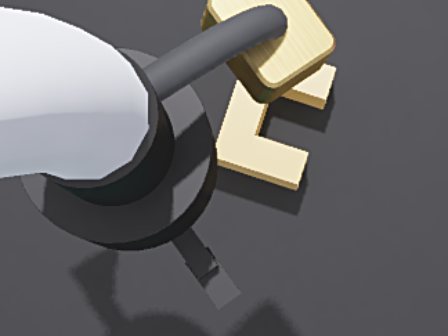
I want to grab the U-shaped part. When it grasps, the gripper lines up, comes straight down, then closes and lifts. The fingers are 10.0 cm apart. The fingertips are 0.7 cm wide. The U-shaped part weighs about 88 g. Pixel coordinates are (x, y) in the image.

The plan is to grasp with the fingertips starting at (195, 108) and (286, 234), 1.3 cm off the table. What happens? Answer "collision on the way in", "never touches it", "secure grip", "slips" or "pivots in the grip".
slips
